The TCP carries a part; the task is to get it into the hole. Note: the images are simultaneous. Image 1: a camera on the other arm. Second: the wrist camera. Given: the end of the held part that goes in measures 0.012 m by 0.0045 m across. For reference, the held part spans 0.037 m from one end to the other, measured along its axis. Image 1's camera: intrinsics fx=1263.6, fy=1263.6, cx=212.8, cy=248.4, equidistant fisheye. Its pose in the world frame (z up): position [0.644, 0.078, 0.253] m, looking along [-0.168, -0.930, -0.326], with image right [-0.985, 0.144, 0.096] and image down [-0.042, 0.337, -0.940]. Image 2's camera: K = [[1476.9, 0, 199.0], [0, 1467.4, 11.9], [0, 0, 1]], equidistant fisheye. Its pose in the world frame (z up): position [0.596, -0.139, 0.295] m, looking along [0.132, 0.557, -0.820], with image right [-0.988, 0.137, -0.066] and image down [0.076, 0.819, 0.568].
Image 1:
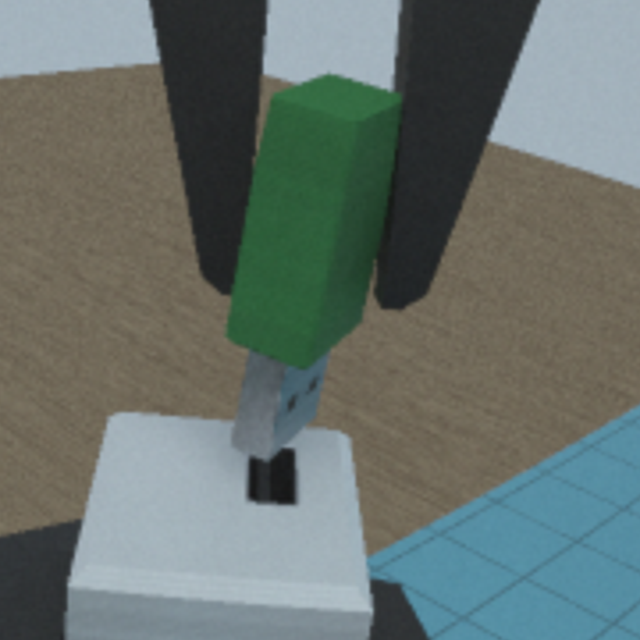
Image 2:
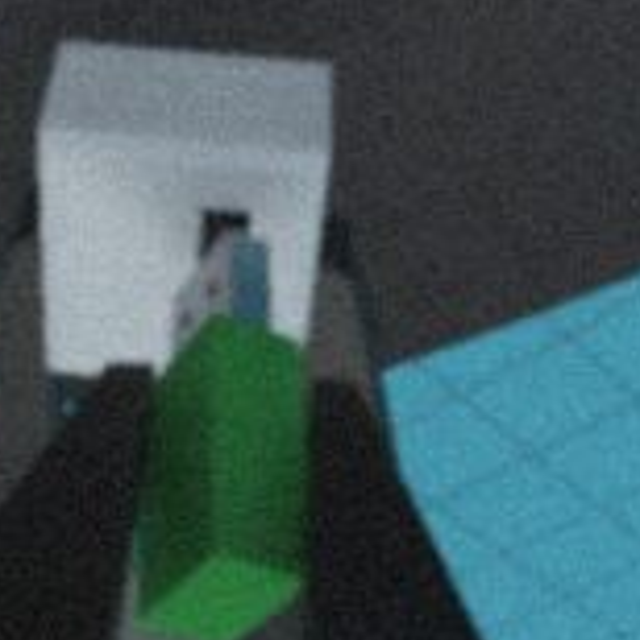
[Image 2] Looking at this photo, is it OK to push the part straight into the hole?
Not yet. Swing the part's tail end 5° left and 4° towards the camera, pivoting on its tip. Roll it 26° counterclockwise, as seen from its tail end. Shift the part 2.0 mm away from the camera. Then slide it straight in.
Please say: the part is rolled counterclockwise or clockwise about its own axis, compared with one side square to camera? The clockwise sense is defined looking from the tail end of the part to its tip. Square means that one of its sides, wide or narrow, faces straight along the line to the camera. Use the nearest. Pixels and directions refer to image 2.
Clockwise
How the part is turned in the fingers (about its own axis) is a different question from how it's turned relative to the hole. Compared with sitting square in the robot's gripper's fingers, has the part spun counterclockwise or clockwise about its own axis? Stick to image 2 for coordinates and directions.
Clockwise
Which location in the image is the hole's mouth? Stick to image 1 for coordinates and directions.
(272, 474)
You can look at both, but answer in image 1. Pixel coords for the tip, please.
(273, 432)
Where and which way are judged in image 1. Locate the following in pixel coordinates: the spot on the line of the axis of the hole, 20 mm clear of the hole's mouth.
(292, 299)
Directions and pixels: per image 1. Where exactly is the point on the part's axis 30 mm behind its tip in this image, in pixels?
(328, 167)
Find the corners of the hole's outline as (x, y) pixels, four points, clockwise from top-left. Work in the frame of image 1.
(249, 445), (294, 448), (297, 506), (248, 502)
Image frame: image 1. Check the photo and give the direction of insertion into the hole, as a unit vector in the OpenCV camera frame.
[-0.08, 0.94, 0.32]
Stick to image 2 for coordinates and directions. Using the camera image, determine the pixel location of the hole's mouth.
(224, 256)
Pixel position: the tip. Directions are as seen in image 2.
(219, 269)
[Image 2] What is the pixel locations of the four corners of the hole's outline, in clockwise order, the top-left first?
(202, 209), (253, 213), (245, 301), (197, 296)
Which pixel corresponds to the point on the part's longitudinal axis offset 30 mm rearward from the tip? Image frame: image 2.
(221, 529)
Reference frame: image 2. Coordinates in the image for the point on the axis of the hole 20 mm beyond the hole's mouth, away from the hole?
(209, 406)
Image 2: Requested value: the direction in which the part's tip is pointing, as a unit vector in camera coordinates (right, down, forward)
[0.01, -0.62, 0.78]
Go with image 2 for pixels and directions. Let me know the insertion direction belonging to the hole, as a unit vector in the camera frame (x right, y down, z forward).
[0.08, -0.57, 0.82]
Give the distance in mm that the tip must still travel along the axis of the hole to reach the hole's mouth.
4.0 mm
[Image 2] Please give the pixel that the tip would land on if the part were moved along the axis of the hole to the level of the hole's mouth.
(222, 242)
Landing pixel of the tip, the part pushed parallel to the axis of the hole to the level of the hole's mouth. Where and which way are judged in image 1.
(269, 465)
